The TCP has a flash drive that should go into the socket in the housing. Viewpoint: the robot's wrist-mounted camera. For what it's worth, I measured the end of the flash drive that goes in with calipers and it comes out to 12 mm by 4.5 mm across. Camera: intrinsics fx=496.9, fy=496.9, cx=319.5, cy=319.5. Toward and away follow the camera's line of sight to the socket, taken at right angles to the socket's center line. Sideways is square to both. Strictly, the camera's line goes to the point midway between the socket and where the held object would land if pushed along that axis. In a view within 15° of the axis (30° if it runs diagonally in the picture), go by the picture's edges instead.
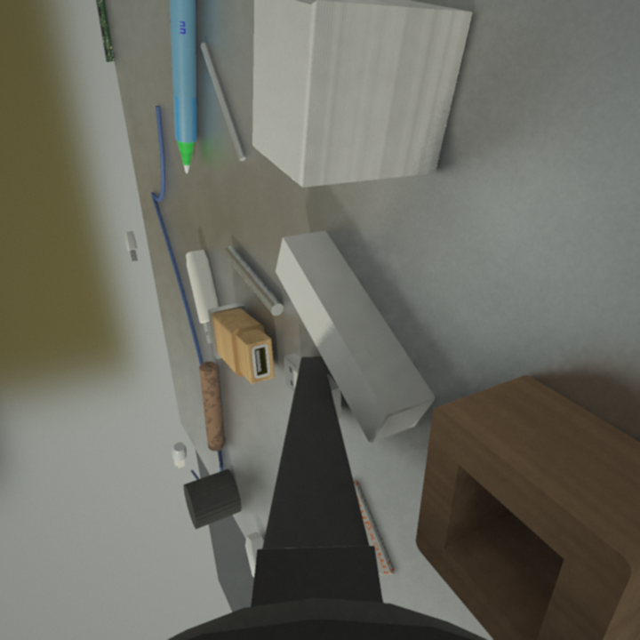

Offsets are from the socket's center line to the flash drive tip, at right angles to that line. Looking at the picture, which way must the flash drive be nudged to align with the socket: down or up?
Down
